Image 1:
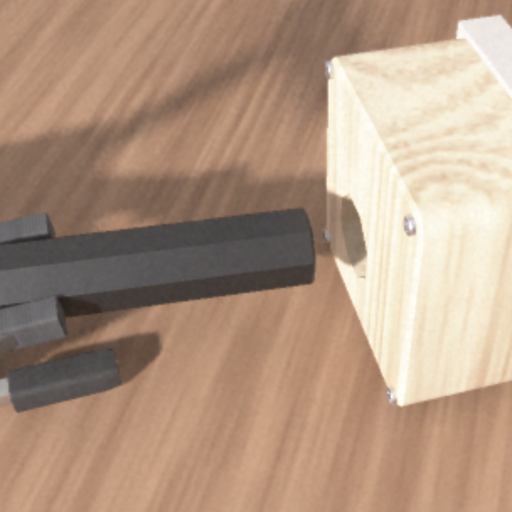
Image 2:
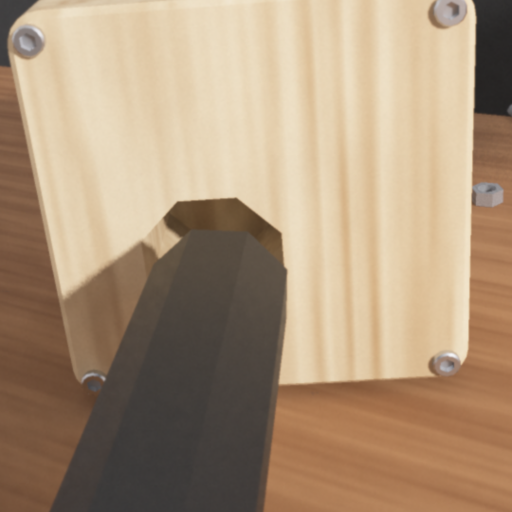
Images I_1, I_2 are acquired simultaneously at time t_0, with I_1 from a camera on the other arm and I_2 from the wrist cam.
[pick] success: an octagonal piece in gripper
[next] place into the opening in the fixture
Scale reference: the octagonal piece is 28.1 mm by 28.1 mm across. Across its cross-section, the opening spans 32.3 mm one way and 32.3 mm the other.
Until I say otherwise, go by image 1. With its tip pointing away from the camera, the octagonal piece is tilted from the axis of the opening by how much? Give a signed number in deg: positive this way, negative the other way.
-1
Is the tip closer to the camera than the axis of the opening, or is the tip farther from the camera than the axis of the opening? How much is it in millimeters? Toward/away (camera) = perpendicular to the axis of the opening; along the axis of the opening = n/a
4.6 mm closer
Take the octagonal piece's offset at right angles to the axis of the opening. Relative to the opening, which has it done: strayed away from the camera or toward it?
toward
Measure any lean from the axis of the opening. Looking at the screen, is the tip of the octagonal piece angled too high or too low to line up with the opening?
Too low
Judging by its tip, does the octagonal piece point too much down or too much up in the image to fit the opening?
down
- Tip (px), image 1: [308, 245]
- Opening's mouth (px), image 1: [353, 236]
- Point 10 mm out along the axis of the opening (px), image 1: [328, 241]
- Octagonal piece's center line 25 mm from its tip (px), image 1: [242, 253]
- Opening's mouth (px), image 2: [214, 263]
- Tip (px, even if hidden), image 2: [221, 288]
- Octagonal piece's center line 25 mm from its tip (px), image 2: [205, 350]
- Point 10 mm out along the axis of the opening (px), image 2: [211, 283]
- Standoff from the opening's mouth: 18.8 mm
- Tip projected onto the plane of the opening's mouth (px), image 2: [226, 249]
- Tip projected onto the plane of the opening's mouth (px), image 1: [356, 235]
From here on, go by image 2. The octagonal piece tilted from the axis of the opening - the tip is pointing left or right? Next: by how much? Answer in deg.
4° right
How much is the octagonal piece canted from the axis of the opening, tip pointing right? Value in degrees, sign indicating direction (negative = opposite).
4
